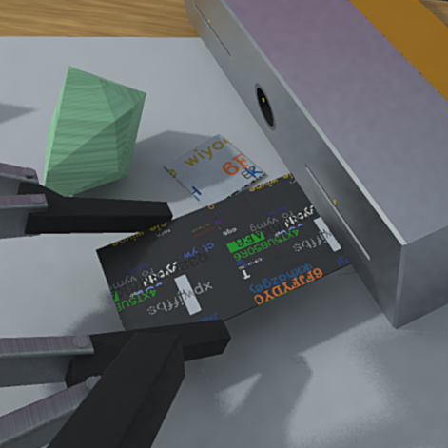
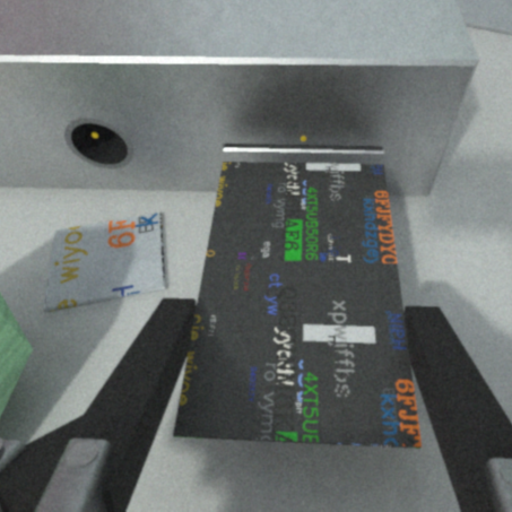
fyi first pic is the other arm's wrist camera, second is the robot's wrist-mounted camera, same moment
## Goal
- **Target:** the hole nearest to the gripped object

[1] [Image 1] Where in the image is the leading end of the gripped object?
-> (319, 215)
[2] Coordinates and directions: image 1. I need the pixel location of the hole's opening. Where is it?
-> (335, 209)
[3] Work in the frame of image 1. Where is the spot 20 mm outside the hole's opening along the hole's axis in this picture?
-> (291, 227)
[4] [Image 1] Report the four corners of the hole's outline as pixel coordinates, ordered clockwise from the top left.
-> (306, 165), (368, 255), (368, 258), (306, 168)
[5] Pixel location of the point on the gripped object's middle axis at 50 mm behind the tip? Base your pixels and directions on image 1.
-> (205, 263)
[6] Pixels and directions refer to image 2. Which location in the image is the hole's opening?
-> (303, 148)
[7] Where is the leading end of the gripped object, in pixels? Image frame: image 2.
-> (302, 163)
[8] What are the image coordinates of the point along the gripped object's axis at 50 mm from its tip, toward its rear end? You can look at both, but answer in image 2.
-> (299, 295)
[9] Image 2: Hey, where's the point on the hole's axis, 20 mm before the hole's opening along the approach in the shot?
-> (302, 191)
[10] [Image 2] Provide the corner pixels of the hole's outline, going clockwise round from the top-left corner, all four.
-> (224, 144), (383, 147), (382, 152), (225, 149)
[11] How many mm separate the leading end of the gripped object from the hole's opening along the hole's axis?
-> 7 mm
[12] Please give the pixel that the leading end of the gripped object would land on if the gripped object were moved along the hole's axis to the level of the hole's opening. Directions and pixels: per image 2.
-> (303, 148)
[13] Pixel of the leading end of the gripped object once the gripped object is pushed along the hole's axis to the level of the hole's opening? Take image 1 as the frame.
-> (335, 209)
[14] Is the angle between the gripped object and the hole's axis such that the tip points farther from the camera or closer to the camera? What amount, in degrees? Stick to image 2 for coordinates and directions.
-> 0°
